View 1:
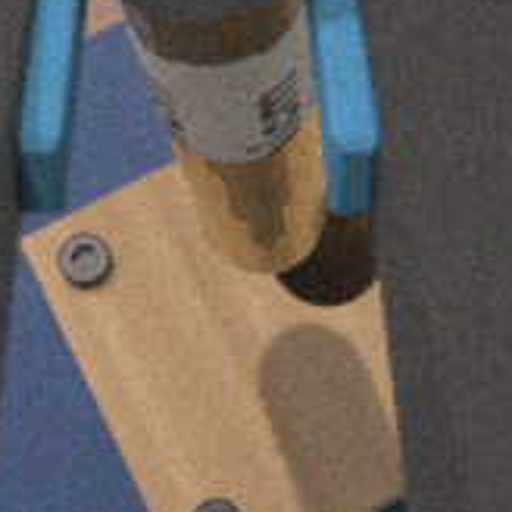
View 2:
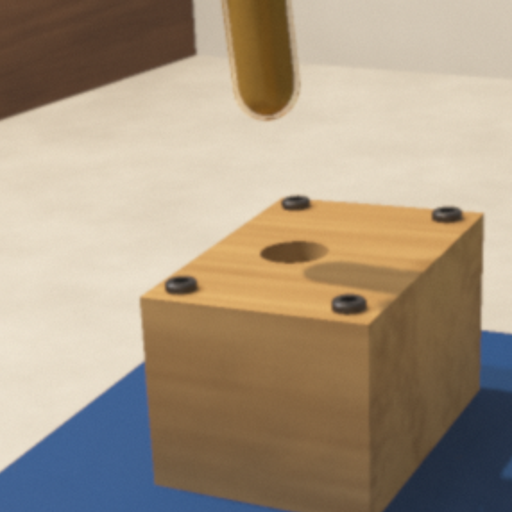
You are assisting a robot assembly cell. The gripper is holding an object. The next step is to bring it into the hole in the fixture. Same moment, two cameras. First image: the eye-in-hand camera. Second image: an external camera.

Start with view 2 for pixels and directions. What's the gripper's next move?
Tilt the object's top 5 degrees to the right, pivoting on its lower end. Shift the object 3.4 mm to the right and 7.0 mm further from the camera. Then push it straight in.
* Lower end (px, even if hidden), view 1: [265, 226]
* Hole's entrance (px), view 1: [326, 248]
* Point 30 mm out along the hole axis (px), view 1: [340, 181]
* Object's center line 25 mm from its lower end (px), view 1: [247, 144]
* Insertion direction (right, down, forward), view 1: [0.03, 0.36, 0.93]
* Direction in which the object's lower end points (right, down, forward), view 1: [0.10, 0.39, 0.91]
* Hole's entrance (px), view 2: [294, 252]
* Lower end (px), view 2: [270, 119]
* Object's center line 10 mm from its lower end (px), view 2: [263, 61]
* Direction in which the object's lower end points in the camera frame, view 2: [0.17, 0.89, 0.42]
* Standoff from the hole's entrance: 26.8 mm
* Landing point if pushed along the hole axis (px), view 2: [276, 265]
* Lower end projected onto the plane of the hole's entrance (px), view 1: [262, 280]
